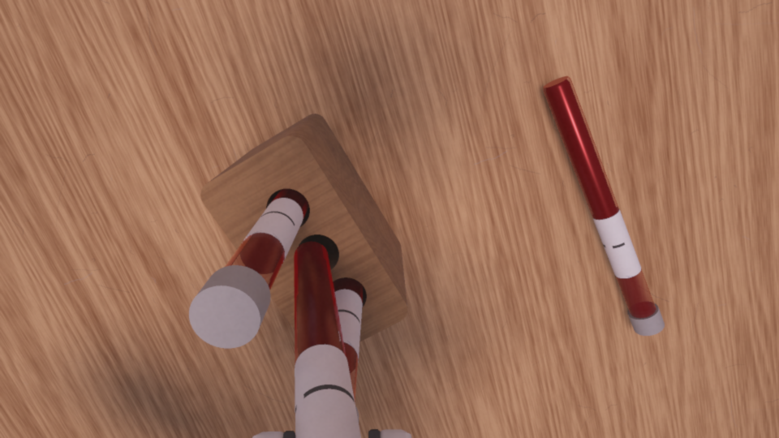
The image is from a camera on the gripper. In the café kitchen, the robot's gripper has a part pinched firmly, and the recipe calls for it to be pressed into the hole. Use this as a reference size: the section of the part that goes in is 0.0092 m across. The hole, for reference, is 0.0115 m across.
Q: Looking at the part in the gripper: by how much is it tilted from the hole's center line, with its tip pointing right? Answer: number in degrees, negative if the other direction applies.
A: -9
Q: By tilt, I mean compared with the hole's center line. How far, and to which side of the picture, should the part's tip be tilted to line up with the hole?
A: 9° to the right
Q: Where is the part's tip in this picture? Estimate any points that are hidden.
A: (310, 256)
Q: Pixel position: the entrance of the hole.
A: (318, 254)
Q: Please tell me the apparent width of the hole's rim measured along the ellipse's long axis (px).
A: 42 px
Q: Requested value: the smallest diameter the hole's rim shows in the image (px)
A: 39 px
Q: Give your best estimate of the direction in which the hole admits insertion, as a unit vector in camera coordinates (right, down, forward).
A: [-0.02, -0.32, 0.95]
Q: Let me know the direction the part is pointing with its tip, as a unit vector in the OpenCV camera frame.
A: [-0.18, -0.32, 0.93]
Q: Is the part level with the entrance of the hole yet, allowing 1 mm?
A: yes
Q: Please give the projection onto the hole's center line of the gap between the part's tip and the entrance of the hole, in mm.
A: 1 mm
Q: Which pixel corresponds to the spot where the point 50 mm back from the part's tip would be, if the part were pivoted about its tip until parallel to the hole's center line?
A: (273, 365)
